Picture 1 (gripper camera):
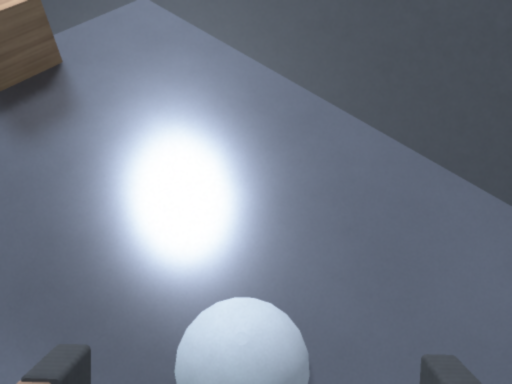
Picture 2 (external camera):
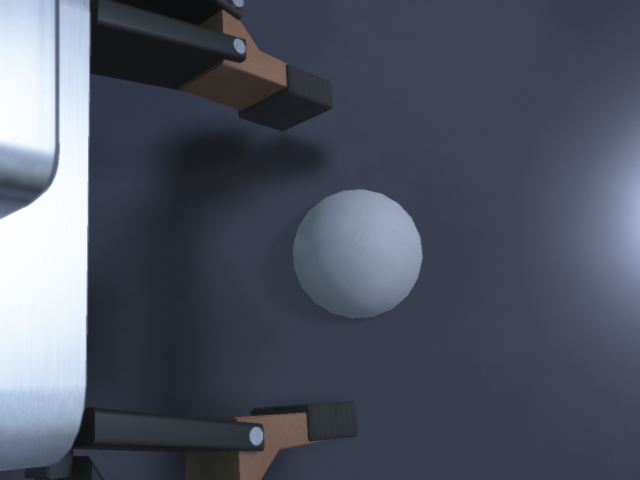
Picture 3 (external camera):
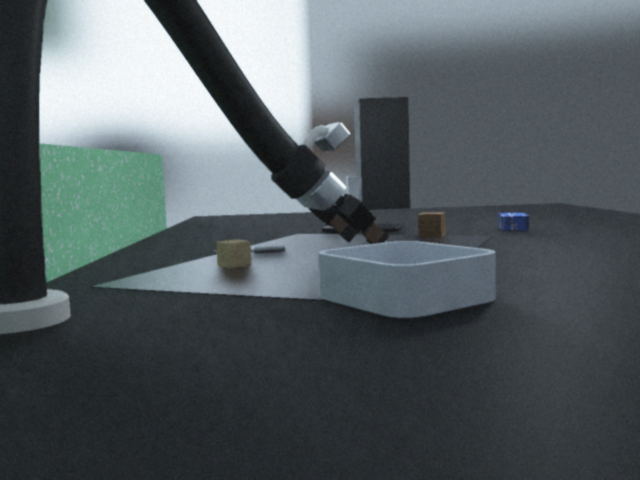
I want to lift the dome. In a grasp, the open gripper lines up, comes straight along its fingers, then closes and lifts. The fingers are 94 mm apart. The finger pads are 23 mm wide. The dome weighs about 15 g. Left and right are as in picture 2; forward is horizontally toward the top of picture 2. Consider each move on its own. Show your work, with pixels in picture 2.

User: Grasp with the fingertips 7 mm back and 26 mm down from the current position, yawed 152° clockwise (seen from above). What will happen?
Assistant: Open fingertips: [249, 183] and [387, 405]
Their height above the table: -5 mm
Way in: a finger hits the table at [296, 147].
Answer: A finger hits the table on the way in.

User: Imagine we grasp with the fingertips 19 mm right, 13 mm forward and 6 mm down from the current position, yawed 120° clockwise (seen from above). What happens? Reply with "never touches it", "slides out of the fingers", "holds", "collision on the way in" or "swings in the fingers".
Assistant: Open fingertips: [248, 162] and [499, 283]
Their height above the table: 16 mm
Way in: clear.
The fingers overlap it by 6 mm from their tips.
They meet a corner or a slope.
That's too steep for friction to hold.
Answer: slides out of the fingers
